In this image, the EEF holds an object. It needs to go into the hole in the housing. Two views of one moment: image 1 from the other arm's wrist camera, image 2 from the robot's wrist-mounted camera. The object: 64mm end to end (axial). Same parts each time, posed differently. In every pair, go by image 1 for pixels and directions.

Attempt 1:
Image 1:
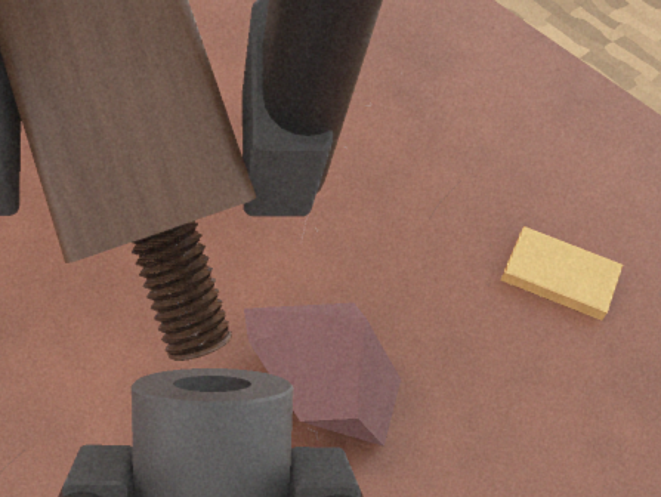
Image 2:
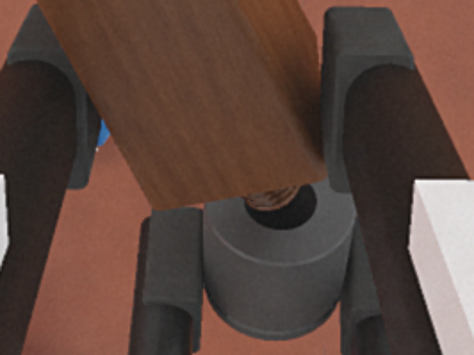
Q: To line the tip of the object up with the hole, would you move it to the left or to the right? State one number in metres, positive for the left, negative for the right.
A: -0.0018

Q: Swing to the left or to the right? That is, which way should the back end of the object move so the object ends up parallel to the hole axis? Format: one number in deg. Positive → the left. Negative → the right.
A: -18

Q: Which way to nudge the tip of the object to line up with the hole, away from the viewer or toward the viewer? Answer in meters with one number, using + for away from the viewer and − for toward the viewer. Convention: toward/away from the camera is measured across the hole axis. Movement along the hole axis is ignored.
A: 0.0008

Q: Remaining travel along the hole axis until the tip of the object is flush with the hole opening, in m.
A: 0.0054 m

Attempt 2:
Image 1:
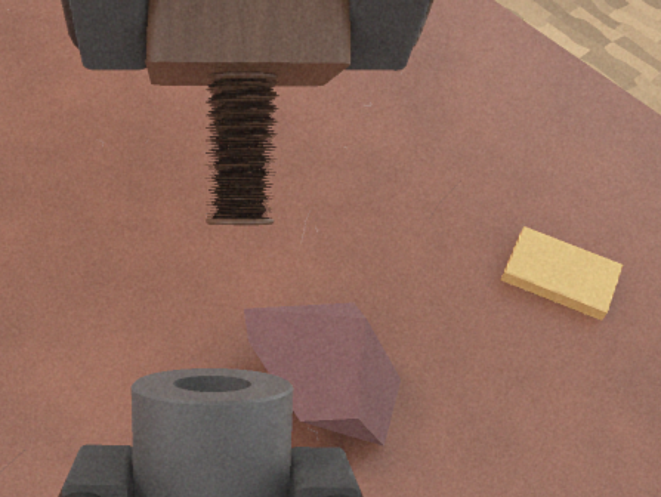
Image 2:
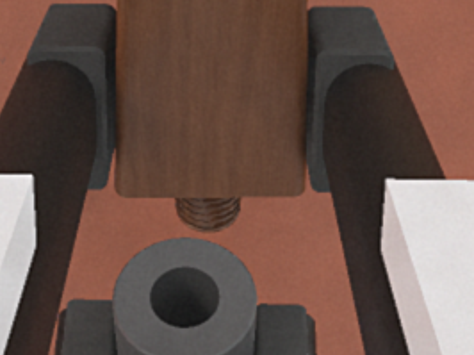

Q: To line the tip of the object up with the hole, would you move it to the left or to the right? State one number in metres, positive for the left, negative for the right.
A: 0.0036

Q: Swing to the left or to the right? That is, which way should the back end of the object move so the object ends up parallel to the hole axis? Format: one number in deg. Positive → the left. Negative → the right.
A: 0

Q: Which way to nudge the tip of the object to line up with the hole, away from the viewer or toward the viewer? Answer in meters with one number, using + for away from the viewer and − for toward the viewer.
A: -0.0022

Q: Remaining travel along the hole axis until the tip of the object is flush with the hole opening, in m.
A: 0.0220 m

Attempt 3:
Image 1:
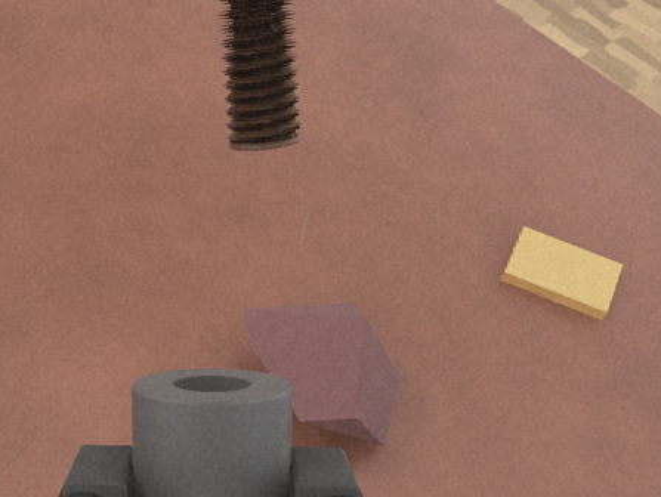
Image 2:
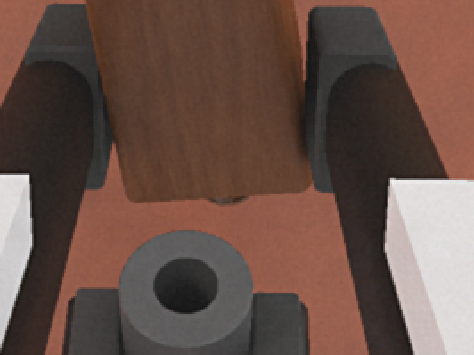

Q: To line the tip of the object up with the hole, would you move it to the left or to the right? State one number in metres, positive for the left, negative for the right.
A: 0.0066

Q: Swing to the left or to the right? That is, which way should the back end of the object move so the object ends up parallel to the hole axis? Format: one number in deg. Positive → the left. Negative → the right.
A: -6

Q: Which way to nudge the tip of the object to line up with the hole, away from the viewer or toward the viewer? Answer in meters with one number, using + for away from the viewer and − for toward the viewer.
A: 0.0005

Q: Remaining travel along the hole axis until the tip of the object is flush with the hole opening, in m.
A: 0.0323 m
